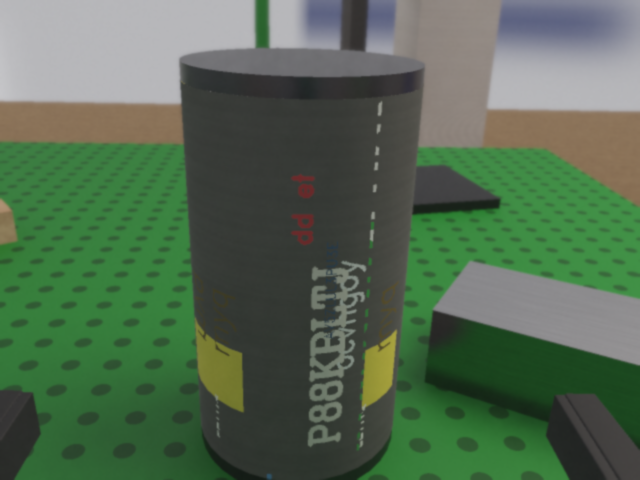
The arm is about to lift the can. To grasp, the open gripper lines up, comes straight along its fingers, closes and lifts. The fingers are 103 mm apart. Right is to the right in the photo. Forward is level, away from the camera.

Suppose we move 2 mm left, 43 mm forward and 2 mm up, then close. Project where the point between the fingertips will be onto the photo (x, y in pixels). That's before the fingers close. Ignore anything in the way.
(295, 302)

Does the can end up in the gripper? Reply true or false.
false
